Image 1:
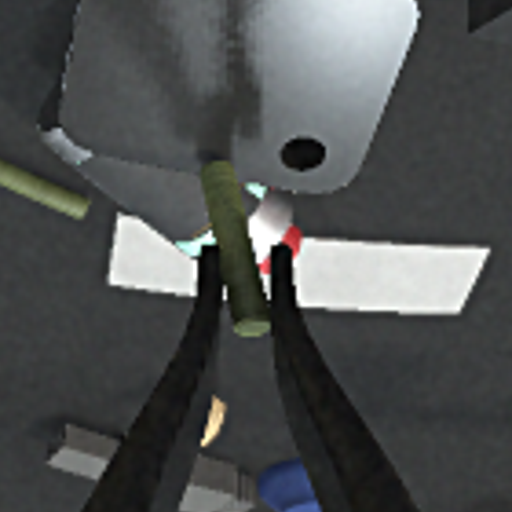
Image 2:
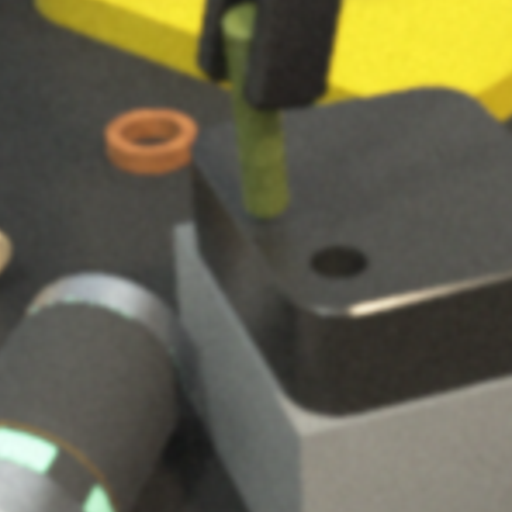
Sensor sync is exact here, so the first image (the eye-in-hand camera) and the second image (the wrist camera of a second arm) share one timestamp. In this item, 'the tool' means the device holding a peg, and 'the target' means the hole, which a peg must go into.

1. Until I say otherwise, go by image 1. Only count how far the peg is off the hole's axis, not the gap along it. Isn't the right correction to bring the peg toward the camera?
Yes
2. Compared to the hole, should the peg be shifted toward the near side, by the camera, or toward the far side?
Toward the near side, 1.1 mm.
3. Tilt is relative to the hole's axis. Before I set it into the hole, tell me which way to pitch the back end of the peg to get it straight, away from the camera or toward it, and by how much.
Toward the camera by 11°
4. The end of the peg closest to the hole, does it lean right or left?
It leans left.
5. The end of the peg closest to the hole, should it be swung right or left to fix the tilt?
It should be swung right.
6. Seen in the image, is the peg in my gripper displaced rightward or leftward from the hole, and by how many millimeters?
Leftward, 18.0 mm
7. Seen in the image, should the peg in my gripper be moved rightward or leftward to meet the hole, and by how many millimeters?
Rightward, 18.0 mm
